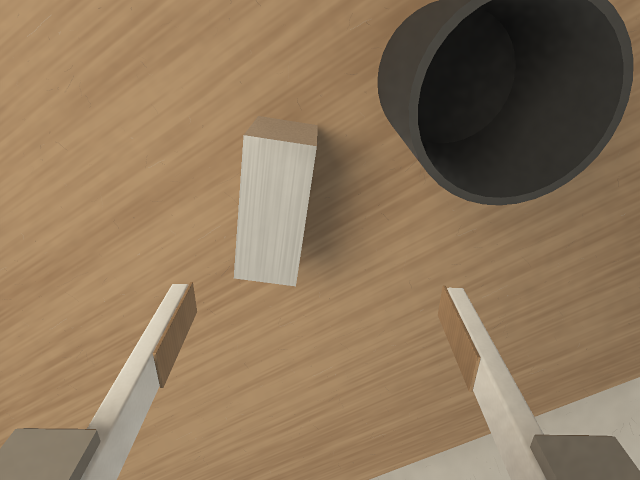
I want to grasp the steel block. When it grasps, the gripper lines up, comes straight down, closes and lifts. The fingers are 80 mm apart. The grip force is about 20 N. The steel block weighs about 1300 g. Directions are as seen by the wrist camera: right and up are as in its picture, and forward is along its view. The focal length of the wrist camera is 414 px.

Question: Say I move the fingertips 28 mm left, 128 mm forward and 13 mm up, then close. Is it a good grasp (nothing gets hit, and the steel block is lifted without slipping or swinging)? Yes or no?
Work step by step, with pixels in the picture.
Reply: Open fingertips: [211, 248] and [337, 250]
Their height above the table: 32 mm
Way in: clear.
The fingers overlap it by 22 mm from their tips.
Width at the pads: 38 mm
Once gripped, the pads press on it about 5° from head-on.
Weight: about 1300 g
Center of mass: [276, 199], 33 mm horizontally from the middle of where it's gripped
That's more twist than the pads can resist.
Answer: No
